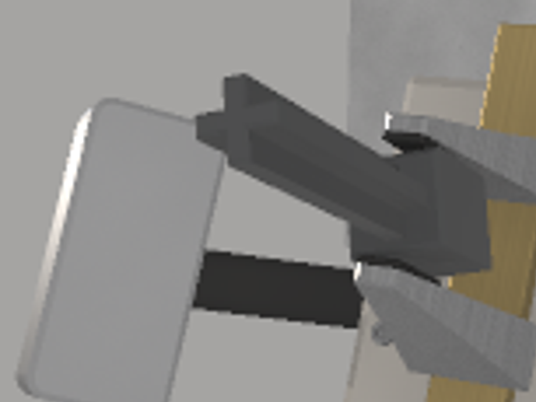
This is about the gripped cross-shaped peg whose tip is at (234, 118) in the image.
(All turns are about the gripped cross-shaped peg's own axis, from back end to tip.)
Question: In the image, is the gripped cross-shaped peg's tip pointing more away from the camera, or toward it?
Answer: toward
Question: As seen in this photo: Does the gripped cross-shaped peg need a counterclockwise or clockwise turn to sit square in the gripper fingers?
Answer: clockwise
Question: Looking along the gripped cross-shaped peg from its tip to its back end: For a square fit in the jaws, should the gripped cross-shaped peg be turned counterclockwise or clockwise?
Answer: clockwise
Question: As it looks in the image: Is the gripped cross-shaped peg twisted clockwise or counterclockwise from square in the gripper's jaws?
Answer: counterclockwise
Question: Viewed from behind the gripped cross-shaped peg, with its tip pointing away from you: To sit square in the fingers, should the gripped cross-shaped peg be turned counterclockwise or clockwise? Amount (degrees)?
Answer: counterclockwise, 16 degrees
